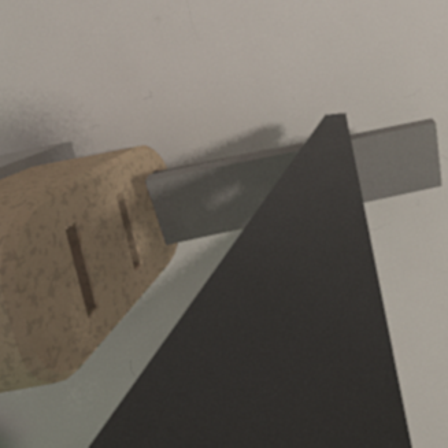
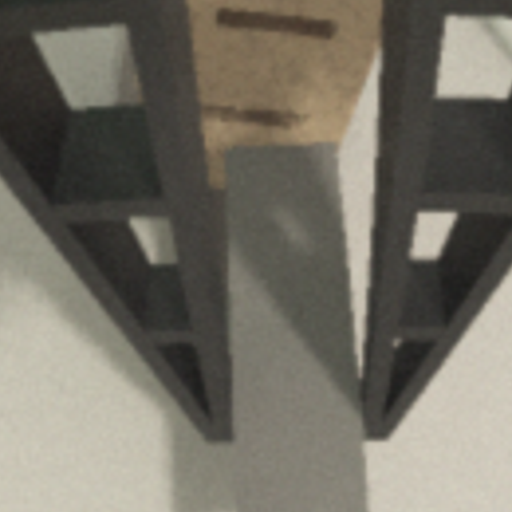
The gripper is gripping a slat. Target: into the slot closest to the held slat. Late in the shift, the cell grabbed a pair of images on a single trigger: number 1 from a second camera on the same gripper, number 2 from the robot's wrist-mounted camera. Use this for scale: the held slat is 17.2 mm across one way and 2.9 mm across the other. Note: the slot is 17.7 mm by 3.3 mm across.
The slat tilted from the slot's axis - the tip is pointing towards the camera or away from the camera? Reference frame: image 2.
Towards

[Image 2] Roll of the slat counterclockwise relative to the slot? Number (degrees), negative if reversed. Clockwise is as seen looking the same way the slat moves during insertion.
15.0

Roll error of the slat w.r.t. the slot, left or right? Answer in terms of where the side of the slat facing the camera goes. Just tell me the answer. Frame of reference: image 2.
Left
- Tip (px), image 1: [156, 210]
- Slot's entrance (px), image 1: [129, 230]
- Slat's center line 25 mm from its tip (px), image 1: [265, 188]
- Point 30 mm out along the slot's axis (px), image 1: [254, 206]
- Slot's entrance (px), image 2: [251, 117]
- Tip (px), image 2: [280, 148]
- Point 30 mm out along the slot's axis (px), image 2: [271, 260]
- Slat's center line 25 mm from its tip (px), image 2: [290, 287]
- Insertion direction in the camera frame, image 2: [-0.05, -0.90, 0.42]
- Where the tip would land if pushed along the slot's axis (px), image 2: [274, 115]
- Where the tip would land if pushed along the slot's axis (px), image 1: [123, 217]

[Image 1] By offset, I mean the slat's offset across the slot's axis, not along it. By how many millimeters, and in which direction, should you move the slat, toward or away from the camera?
2.0 mm away from the camera

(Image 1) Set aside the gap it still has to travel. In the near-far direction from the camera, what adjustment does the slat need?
Move it farther from the camera.
